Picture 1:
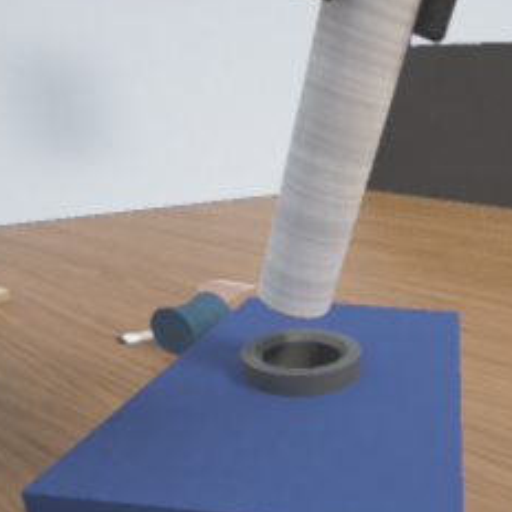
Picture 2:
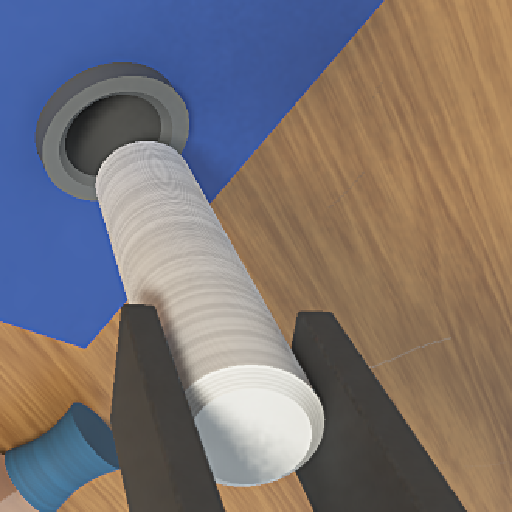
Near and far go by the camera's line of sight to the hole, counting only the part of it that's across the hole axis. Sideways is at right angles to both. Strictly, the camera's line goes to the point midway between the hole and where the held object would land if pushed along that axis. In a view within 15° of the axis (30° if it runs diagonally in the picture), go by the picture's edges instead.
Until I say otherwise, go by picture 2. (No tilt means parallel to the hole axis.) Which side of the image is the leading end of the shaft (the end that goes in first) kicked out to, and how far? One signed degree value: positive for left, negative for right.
-3°
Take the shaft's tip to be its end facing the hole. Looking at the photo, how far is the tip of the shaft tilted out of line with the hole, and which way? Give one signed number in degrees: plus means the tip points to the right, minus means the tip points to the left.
3°
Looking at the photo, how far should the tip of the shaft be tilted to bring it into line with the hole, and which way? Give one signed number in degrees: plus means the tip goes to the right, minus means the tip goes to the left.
-3°
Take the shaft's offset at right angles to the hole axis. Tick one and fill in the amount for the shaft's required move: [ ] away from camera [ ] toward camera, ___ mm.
Toward camera, 2.5 mm
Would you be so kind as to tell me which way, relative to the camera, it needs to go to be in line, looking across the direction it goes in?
Toward the camera
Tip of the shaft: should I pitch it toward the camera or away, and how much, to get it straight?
Toward, 17°
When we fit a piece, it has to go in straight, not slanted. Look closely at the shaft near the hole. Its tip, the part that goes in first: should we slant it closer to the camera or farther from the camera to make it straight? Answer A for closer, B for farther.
A
